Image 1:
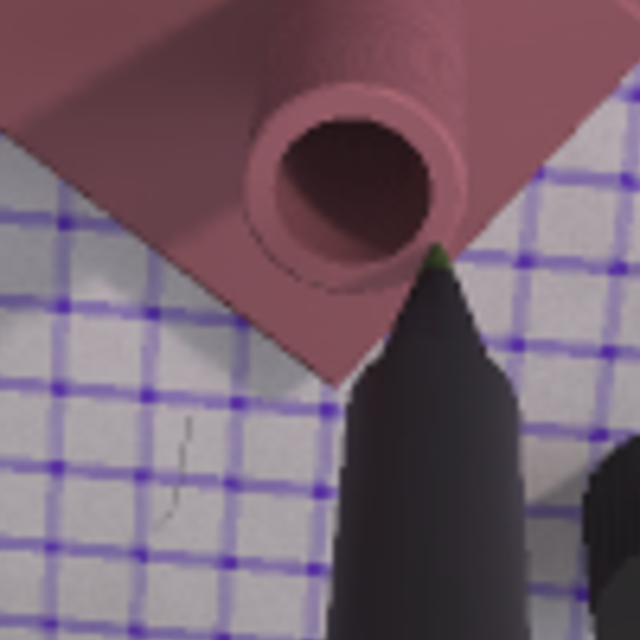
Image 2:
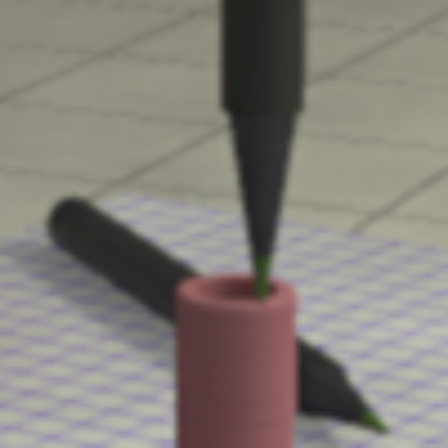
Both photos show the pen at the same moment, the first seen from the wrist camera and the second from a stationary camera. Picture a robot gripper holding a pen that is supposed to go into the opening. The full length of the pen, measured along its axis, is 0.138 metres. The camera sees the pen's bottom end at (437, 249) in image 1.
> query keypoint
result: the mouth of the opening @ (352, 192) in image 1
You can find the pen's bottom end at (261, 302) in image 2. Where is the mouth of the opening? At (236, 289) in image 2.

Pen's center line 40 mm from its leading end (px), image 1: (429, 546)
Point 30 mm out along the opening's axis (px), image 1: (331, 381)
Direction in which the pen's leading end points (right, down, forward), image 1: [0.05, -0.34, 0.94]
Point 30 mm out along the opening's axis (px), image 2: (240, 58)
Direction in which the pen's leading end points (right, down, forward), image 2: [0.01, 0.91, 0.41]
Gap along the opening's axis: 0 mm
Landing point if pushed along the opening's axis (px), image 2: (261, 303)
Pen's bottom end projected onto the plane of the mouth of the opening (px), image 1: (437, 248)

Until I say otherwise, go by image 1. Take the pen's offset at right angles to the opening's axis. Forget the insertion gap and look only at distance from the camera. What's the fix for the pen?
Move it toward the camera.

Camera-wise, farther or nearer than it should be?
Farther

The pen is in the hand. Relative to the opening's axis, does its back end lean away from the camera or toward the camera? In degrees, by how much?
Away, 1°
